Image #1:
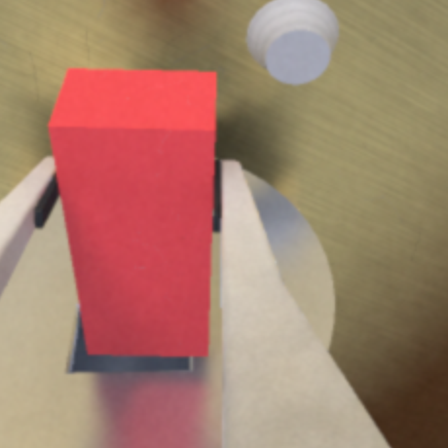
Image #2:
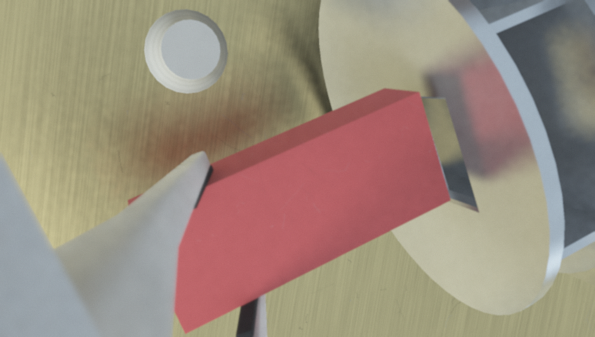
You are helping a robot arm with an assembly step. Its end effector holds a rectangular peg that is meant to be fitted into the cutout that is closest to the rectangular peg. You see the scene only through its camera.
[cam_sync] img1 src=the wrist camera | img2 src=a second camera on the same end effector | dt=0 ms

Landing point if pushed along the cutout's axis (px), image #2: [435, 133]
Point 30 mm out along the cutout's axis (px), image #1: [126, 277]
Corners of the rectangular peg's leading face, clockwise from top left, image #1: [99, 292], [209, 294], [208, 356], [87, 354]
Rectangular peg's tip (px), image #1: [151, 323]

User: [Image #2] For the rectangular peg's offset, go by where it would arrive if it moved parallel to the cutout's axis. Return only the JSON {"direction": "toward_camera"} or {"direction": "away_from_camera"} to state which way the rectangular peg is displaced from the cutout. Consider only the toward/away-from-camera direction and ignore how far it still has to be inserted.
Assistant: {"direction": "toward_camera"}

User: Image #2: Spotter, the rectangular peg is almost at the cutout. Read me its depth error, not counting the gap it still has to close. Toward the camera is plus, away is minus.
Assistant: +2 mm
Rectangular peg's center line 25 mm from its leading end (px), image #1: [148, 273]

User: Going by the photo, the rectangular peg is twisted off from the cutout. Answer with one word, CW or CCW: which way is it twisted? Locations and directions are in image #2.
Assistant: CW

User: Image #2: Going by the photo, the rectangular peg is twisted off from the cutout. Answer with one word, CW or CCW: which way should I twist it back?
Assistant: CCW
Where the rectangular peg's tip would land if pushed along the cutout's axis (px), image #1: [152, 336]
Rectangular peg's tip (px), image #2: [416, 142]

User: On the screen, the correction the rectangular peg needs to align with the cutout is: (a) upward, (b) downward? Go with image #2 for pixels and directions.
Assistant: (b) downward

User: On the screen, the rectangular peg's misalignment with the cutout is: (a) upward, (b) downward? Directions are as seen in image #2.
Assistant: (a) upward
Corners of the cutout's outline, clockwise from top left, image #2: [406, 98], [444, 100], [476, 209], [437, 195]
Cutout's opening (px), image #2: [440, 152]
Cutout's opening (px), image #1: [132, 335]
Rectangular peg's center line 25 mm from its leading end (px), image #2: [349, 173]
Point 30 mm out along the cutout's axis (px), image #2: [362, 189]
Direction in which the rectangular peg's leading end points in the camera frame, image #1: [-0.03, 0.80, 0.60]

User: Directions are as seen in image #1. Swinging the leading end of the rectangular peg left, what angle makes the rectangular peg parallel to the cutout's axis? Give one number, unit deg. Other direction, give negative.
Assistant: 0.0

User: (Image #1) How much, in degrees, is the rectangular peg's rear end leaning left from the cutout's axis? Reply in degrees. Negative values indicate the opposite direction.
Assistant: 0.0
